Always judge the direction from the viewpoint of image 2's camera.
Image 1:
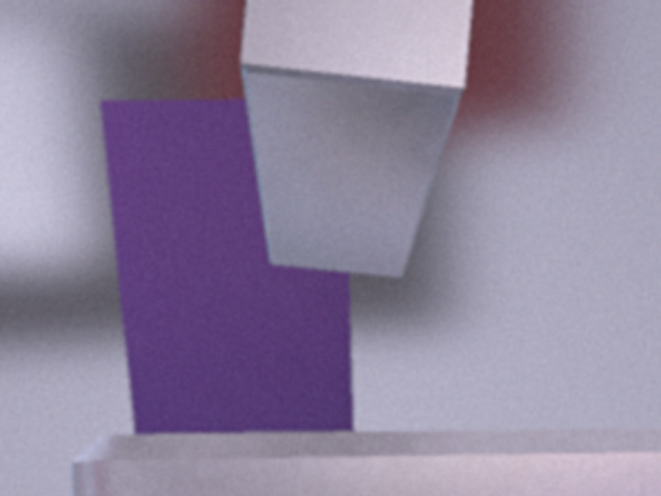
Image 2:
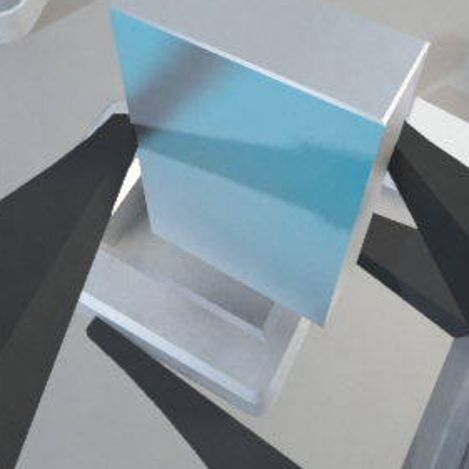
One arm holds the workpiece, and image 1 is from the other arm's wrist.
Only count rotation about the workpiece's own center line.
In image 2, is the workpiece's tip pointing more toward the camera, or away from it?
Away
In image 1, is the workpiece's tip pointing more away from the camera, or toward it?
Toward
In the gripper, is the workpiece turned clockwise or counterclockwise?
Clockwise
